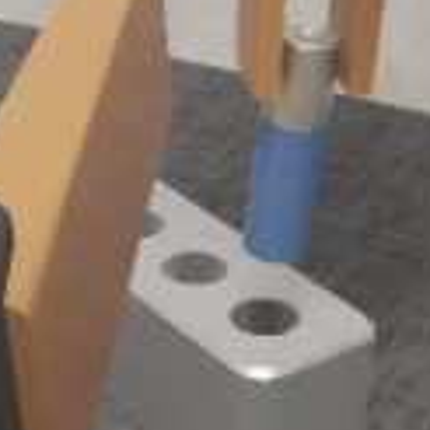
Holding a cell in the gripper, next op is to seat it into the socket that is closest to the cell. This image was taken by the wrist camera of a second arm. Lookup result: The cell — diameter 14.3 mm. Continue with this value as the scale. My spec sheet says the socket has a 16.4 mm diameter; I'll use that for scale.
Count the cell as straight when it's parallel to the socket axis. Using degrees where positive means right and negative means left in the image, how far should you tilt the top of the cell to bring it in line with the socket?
-4.7°
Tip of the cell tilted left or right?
Left
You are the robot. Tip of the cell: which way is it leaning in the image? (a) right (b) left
b
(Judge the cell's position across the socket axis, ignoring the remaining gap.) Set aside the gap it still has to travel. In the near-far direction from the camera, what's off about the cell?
It's too near the camera.
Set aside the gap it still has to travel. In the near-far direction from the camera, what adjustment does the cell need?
Move it farther from the camera.
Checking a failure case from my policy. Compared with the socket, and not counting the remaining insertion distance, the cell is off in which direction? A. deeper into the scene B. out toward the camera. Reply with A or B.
B
